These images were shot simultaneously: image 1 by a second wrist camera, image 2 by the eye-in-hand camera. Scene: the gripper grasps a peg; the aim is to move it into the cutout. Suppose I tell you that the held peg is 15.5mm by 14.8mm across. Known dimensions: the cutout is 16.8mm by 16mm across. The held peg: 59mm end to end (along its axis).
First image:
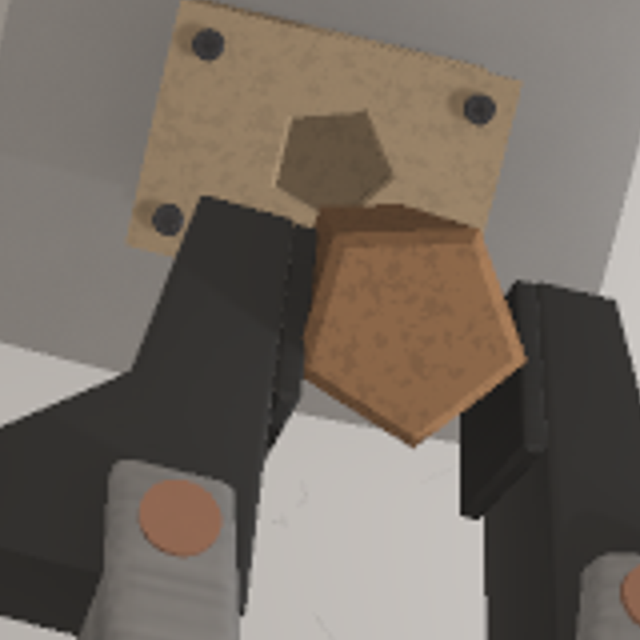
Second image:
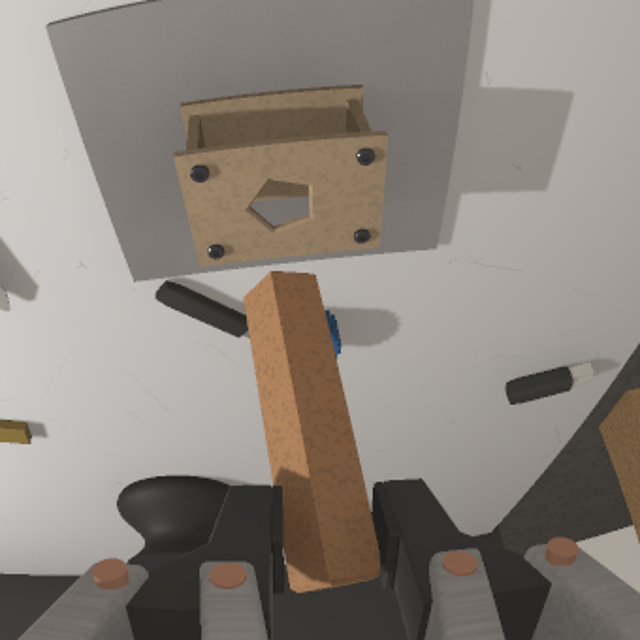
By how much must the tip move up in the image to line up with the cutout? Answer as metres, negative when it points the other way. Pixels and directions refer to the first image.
+0.0061
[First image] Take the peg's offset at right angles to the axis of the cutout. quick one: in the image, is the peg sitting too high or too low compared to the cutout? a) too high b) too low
b
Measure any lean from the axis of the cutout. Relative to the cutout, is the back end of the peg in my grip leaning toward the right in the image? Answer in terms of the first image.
No
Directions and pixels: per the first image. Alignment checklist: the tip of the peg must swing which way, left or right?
left
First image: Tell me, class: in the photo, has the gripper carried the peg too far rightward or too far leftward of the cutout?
It has carried it too far rightward.
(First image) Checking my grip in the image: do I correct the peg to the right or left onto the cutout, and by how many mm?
Left, 1.6 mm
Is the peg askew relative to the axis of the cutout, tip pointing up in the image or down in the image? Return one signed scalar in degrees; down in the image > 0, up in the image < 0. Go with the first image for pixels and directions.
+9.5
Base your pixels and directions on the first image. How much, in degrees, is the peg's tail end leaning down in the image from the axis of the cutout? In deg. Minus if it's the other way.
-9.5
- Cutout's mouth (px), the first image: (331, 163)
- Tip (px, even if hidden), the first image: (361, 261)
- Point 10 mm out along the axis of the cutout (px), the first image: (335, 175)
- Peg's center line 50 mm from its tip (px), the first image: (399, 314)
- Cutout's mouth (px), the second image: (282, 206)
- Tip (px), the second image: (282, 288)
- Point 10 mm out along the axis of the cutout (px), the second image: (286, 230)
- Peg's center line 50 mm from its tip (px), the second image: (330, 532)
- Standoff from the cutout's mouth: 0.0346 m
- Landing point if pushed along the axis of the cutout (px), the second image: (269, 190)
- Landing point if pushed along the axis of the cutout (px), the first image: (342, 204)
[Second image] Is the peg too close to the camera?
Yes.
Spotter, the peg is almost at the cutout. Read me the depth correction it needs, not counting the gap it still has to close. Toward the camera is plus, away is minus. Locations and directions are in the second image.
-5.7 mm
